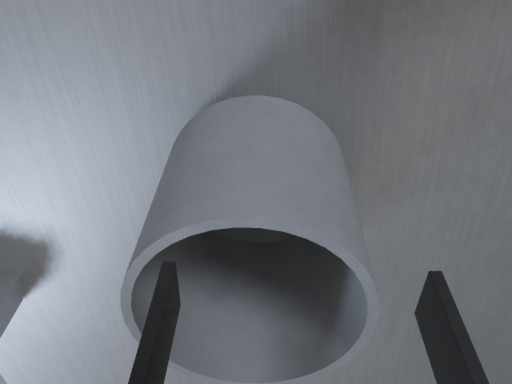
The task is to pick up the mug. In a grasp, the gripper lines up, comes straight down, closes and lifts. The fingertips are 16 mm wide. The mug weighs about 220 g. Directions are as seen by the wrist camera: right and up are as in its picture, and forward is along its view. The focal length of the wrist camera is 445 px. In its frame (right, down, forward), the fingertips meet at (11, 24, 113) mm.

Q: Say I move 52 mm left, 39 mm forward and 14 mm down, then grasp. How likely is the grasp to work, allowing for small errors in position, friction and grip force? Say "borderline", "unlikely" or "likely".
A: borderline

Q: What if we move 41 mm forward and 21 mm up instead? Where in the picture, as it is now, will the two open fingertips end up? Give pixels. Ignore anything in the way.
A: (199, 197) and (376, 203)

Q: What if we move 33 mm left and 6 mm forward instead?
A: (59, 277) and (288, 286)
